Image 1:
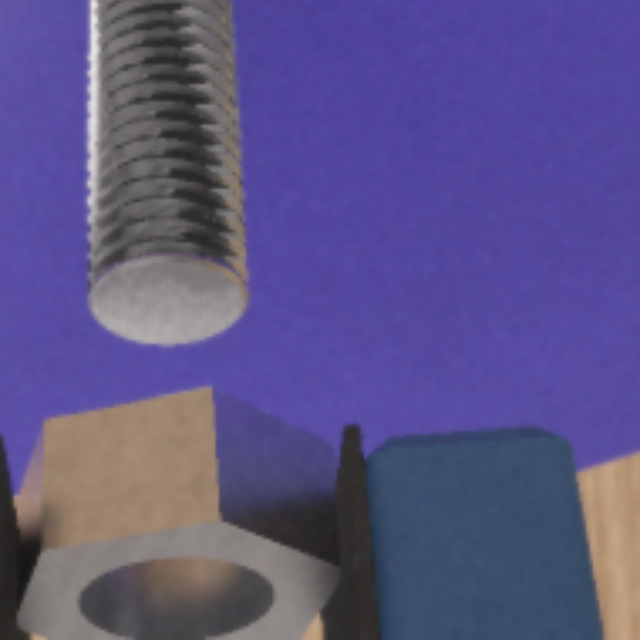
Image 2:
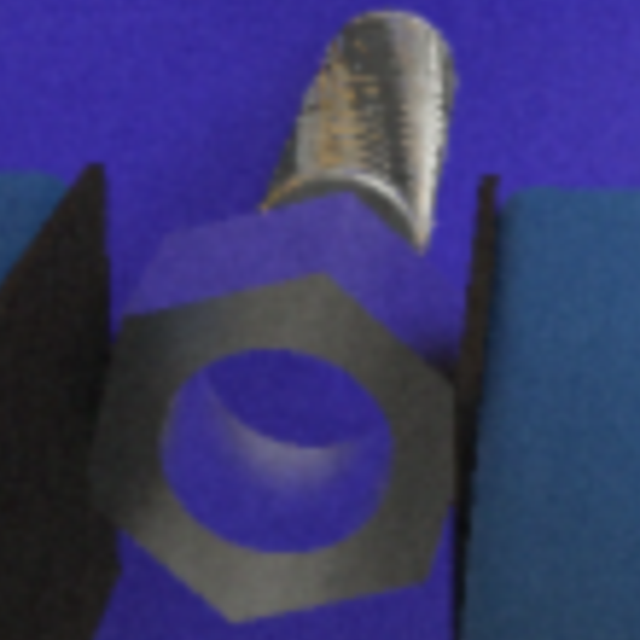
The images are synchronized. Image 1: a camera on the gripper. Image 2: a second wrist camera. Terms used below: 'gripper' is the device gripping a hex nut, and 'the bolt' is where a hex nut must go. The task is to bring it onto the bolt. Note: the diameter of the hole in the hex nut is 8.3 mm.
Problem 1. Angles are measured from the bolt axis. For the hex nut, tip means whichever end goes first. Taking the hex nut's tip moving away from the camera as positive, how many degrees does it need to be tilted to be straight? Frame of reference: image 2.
3°
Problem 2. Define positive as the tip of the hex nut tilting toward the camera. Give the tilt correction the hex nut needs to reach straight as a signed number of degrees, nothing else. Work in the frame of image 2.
-3
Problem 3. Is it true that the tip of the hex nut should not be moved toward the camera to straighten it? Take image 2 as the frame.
Yes
